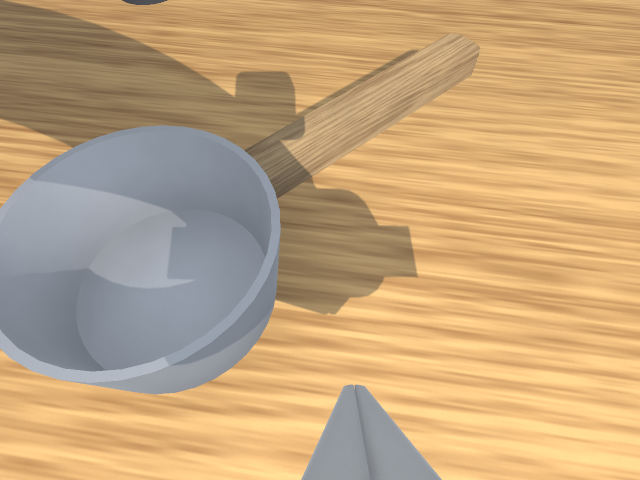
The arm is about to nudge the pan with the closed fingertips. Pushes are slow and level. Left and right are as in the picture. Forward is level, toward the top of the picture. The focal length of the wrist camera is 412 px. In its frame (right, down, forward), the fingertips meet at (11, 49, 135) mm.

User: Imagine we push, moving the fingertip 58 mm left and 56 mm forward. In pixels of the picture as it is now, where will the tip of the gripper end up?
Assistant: (201, 244)

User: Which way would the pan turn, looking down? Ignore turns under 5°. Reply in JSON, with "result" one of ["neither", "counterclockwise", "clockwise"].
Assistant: {"result": "neither"}

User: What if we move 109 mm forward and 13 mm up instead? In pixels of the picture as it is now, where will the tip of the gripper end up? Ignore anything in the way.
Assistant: (345, 122)

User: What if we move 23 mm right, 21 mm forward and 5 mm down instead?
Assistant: (414, 333)

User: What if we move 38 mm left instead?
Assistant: (239, 390)

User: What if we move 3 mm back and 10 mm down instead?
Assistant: (352, 404)

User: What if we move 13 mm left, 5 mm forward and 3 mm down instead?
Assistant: (315, 376)

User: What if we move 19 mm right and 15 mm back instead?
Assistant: (417, 441)

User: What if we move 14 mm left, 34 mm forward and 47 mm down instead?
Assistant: (314, 334)
